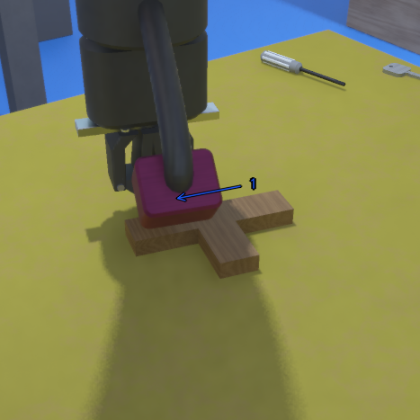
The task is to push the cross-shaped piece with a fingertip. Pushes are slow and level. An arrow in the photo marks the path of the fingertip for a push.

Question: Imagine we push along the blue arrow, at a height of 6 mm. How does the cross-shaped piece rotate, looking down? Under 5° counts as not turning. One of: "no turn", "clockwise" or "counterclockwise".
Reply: counterclockwise
